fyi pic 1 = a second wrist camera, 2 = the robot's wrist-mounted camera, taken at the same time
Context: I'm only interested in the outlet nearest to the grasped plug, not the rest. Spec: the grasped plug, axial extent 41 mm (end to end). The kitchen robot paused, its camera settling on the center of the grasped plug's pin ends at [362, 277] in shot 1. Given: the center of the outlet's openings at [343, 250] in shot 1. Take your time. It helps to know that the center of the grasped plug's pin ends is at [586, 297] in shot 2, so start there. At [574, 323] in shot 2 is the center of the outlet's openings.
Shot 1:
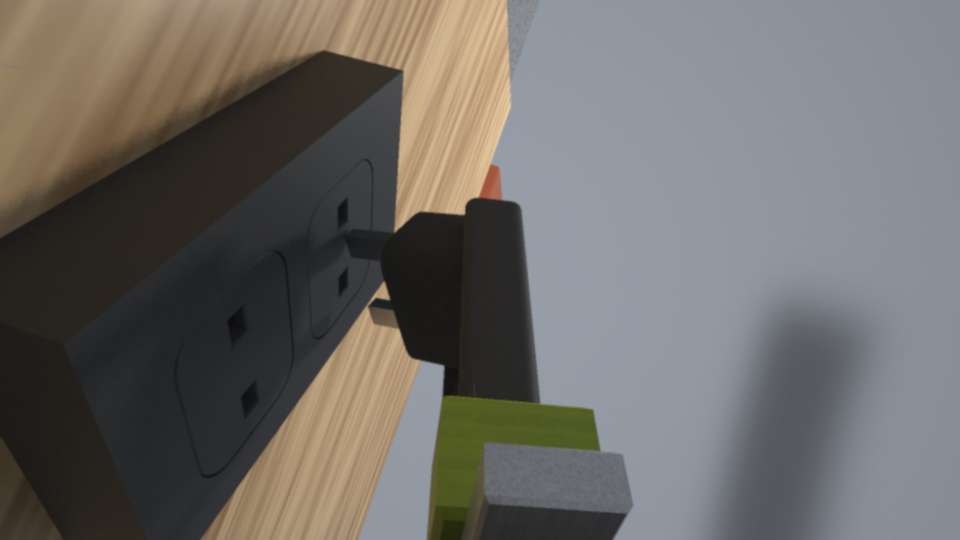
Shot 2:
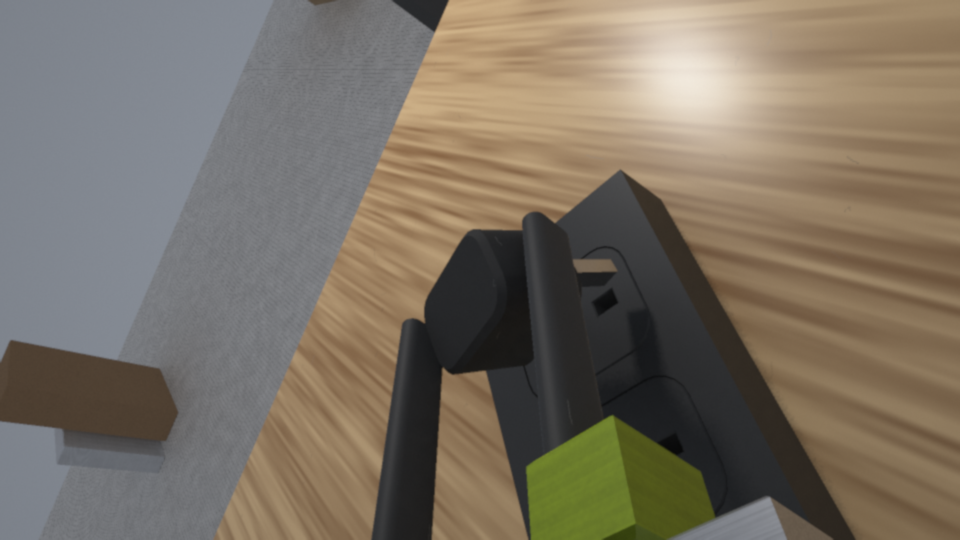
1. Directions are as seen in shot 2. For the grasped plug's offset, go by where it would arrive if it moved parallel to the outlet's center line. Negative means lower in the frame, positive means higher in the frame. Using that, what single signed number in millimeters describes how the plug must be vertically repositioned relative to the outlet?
-8.0 mm

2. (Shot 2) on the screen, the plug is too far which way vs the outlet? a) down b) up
b

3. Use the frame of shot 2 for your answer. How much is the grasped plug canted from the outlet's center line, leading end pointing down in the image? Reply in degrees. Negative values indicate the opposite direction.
-21

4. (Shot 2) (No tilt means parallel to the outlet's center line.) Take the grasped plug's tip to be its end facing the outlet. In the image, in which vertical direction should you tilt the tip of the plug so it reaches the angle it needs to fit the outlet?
Down

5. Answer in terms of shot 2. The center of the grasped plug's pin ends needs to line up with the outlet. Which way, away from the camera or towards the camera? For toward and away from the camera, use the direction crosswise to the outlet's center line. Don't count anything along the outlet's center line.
Away

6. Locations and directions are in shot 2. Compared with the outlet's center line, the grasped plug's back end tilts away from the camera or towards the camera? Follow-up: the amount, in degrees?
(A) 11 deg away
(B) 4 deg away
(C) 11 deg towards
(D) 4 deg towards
B

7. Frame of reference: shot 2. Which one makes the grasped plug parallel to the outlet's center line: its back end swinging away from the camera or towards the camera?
Towards
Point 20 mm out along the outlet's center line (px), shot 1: [415, 272]
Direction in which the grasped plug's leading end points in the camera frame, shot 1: [-0.88, -0.11, 0.46]
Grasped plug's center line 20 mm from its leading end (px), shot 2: [528, 300]
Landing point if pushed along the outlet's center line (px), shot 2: [596, 302]
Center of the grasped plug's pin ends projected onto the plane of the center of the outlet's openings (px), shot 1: [346, 272]

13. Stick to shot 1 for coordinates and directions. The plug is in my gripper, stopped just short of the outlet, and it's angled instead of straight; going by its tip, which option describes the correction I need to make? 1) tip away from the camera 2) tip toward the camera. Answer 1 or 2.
2

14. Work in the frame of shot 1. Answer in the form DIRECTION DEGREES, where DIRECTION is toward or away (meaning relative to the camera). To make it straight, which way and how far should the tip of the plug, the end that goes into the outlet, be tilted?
toward 20
